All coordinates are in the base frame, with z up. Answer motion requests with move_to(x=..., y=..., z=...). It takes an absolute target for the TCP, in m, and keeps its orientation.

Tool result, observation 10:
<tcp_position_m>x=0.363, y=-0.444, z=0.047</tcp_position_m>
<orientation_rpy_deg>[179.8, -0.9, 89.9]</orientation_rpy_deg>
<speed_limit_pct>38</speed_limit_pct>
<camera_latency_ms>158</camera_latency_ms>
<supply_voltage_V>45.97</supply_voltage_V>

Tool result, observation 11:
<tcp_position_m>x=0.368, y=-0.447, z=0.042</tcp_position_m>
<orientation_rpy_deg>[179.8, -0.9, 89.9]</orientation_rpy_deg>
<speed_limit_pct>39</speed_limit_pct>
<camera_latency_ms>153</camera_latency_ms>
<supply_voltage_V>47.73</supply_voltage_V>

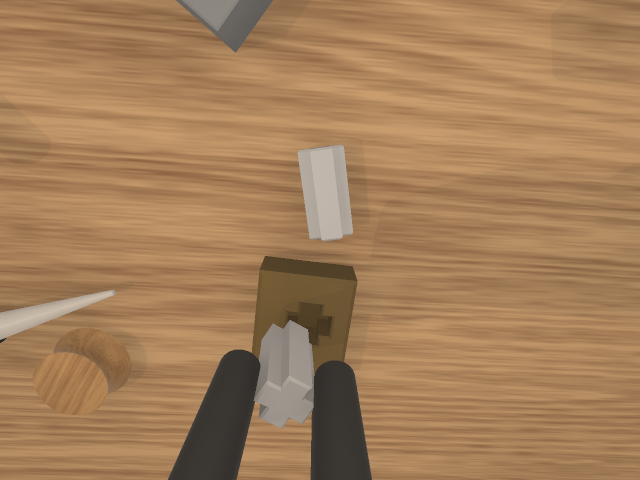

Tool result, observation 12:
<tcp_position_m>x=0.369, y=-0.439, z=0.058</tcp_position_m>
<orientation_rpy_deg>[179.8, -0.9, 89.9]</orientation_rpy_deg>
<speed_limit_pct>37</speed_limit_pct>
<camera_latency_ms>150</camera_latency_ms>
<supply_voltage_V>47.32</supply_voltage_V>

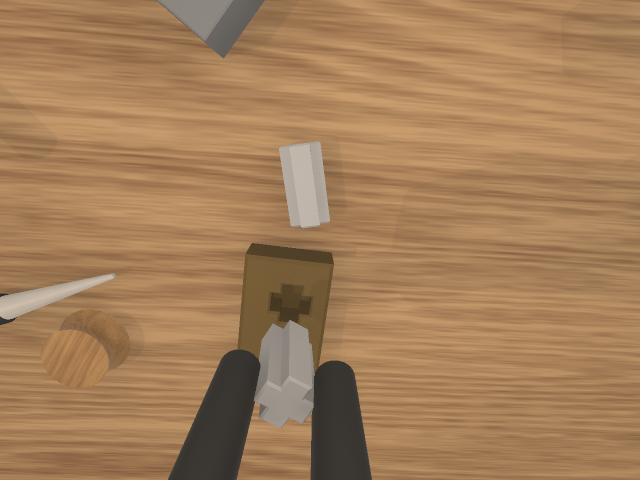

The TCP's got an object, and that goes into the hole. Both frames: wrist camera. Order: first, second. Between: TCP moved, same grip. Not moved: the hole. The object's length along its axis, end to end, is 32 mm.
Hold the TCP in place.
move_to(x=0.369, y=-0.439, z=0.058)
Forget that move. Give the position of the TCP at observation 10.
x=0.363, y=-0.444, z=0.047
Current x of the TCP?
0.369
